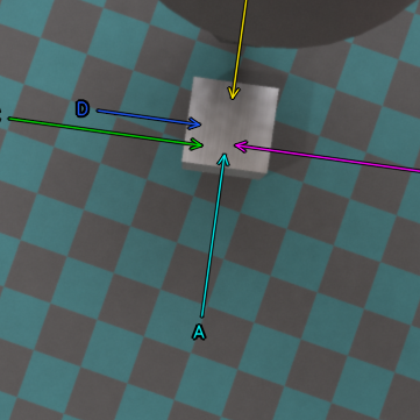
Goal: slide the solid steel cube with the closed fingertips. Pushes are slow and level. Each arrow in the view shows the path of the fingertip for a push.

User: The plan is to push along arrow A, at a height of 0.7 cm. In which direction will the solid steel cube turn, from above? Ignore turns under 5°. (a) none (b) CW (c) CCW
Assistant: a
